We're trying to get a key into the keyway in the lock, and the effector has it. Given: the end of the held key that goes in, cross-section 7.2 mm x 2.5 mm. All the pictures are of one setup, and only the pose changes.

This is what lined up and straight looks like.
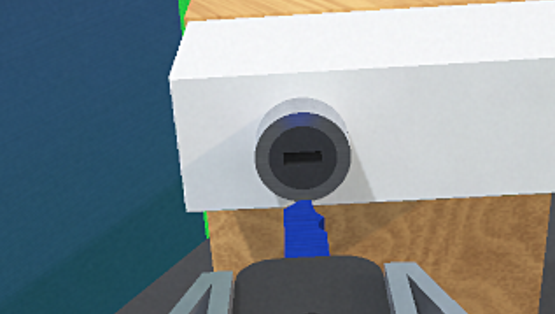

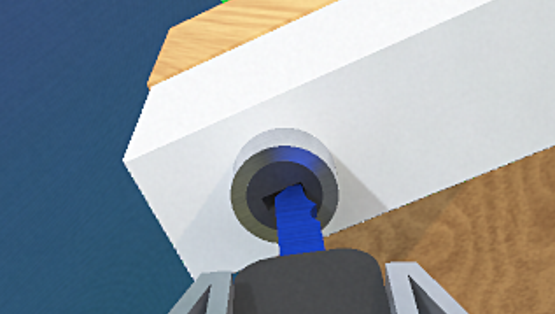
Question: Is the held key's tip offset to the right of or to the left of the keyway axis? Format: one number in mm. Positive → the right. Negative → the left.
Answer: 1.9
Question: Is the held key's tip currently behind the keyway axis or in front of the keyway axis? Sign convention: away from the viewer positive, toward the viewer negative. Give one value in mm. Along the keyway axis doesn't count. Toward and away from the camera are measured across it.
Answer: -1.2
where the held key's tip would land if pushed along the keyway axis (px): (295,190)
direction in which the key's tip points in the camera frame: [-0.05, -0.61, 0.79]
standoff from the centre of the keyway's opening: 0.6 mm

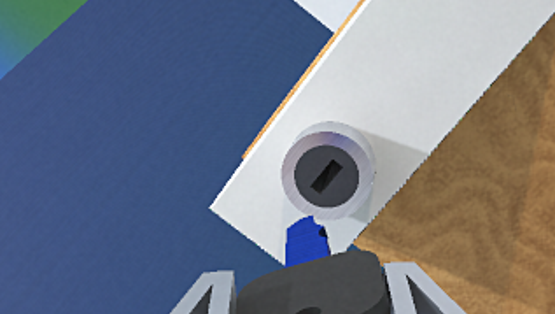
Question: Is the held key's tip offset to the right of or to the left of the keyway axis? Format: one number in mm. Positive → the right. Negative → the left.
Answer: 0.0
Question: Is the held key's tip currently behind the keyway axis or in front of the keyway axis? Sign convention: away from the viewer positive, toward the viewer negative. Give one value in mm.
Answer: -0.1
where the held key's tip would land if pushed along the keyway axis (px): (326,176)
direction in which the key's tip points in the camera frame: [0.02, -0.42, 0.91]
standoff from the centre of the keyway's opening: 26.7 mm

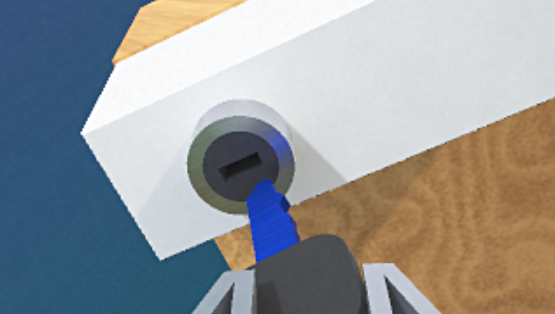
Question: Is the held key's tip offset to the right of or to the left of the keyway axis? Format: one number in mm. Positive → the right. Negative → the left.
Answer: 4.6
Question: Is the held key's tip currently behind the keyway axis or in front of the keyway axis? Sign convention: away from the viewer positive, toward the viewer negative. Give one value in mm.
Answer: 1.3
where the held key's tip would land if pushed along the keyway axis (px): (267,175)
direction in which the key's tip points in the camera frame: [-0.12, -0.64, 0.76]
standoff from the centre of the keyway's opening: 4.0 mm

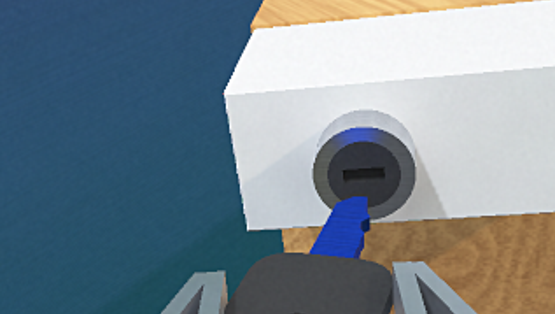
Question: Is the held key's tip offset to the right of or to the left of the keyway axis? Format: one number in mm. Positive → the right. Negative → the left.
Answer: 0.0
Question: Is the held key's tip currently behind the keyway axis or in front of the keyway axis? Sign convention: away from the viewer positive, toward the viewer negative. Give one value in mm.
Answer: 0.1
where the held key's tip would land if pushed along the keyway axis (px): (364,175)
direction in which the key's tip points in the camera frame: [0.31, -0.53, 0.79]
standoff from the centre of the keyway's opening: 10.8 mm

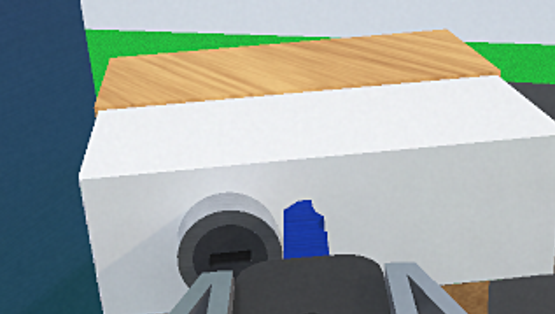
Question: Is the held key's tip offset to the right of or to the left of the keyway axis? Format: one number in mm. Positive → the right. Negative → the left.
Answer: 14.6
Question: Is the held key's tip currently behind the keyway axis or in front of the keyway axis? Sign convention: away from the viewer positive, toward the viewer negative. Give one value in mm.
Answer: -7.2
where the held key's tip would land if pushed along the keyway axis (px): (305,205)
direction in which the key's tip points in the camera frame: [0.00, -0.52, 0.85]
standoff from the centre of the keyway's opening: 0.3 mm

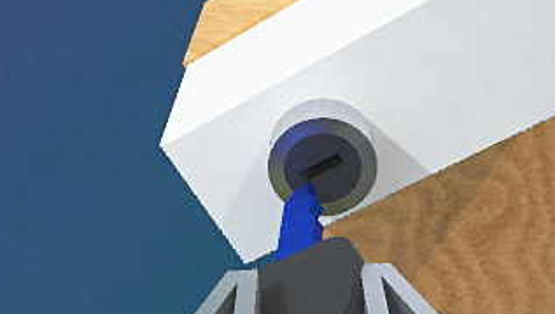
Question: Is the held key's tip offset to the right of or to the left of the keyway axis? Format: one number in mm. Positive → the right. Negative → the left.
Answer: -2.5
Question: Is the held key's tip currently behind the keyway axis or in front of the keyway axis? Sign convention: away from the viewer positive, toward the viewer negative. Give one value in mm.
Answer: 3.2
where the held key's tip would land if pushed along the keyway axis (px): (307,185)
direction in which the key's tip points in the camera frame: [0.09, -0.62, 0.78]
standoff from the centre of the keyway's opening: 1.7 mm

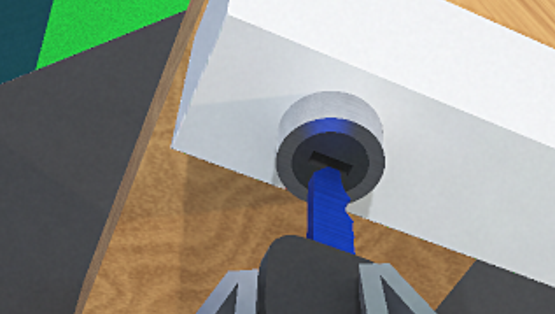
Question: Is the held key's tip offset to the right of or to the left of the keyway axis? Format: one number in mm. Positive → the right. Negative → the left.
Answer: 0.1
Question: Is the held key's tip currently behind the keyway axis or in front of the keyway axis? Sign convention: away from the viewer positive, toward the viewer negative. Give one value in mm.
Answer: 0.0
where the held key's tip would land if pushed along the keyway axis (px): (330,164)
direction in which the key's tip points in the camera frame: [0.04, -0.70, 0.72]
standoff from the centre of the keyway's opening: 2.7 mm
